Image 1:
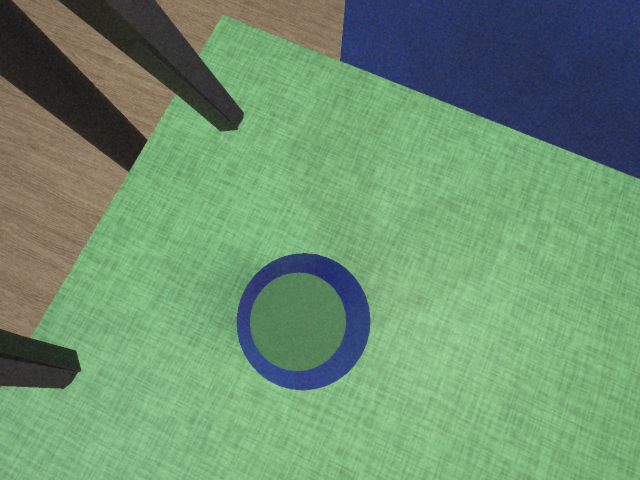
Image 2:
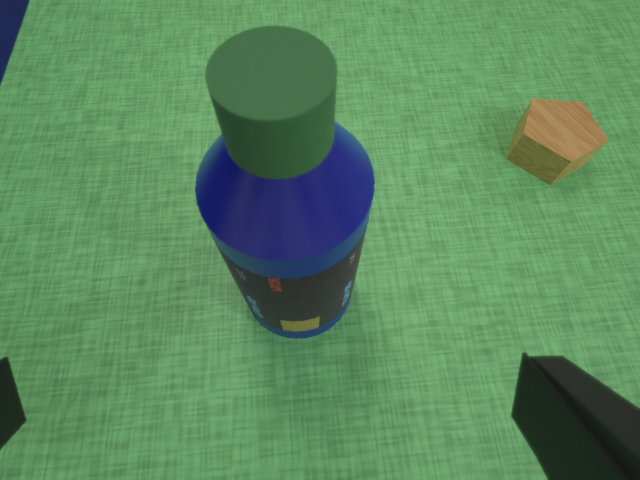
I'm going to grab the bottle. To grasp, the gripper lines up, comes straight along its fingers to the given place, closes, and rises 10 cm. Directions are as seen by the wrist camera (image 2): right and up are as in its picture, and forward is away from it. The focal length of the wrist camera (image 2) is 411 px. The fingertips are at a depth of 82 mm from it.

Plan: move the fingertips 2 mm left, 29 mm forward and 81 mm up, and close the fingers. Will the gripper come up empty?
No

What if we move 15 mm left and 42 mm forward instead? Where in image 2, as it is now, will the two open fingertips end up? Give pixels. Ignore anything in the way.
(71, 338) and (400, 335)

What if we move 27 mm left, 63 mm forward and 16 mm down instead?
(73, 370) and (355, 368)

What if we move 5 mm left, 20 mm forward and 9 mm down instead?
(58, 395) and (457, 391)

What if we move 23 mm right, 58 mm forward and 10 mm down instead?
(211, 357) and (502, 354)

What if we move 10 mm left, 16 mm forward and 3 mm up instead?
(27, 353) and (442, 349)
